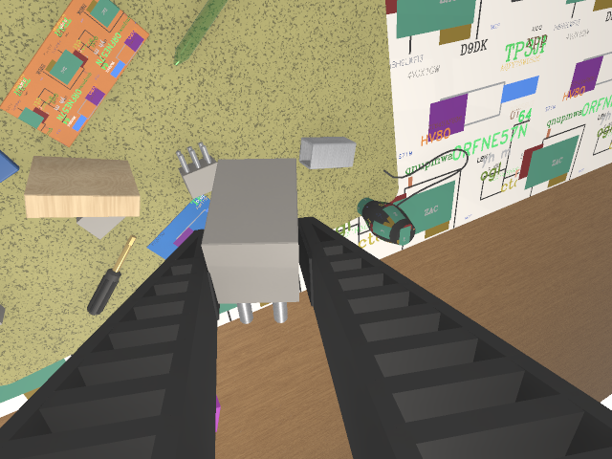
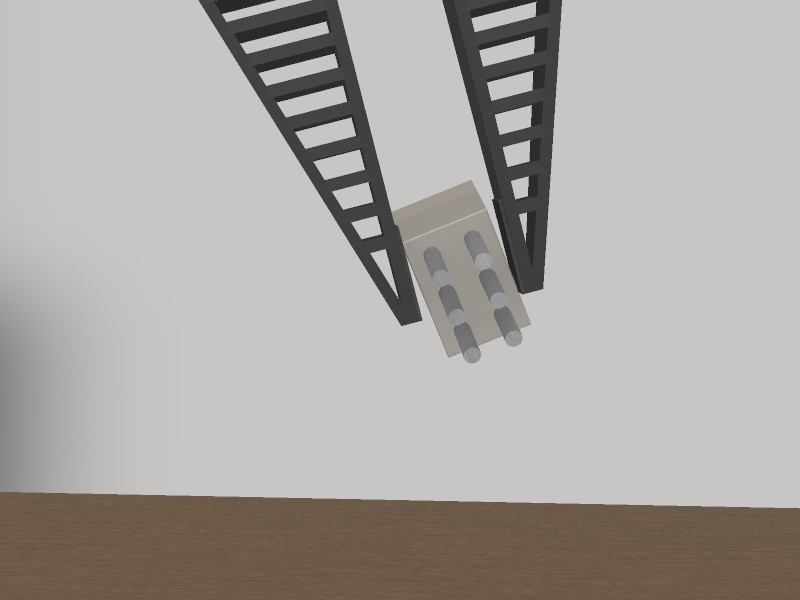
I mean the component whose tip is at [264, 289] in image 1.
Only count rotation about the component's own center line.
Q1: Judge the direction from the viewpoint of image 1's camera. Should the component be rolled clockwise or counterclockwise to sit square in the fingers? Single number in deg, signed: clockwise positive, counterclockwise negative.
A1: -8
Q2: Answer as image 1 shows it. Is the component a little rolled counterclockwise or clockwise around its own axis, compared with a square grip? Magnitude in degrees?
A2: 8 degrees clockwise
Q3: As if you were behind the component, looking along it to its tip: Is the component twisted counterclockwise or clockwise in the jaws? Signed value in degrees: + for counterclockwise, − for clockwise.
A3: -8
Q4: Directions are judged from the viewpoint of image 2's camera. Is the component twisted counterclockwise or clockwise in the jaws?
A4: counterclockwise
